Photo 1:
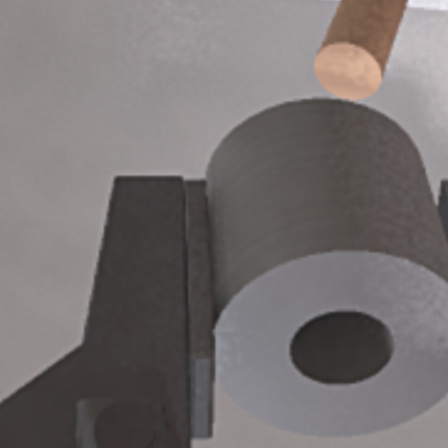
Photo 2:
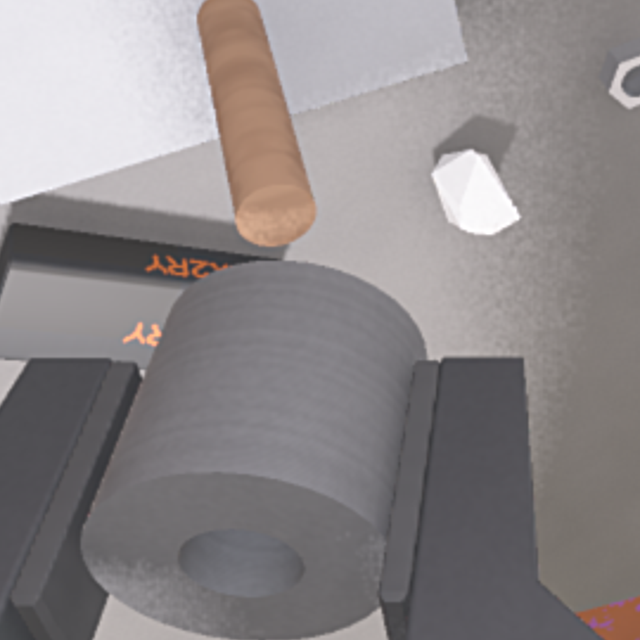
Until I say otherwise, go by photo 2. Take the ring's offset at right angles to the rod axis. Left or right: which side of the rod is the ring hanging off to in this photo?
left
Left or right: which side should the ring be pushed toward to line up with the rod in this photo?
right
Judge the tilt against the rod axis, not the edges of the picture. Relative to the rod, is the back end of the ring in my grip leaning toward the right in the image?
No
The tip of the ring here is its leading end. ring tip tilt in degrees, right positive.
21
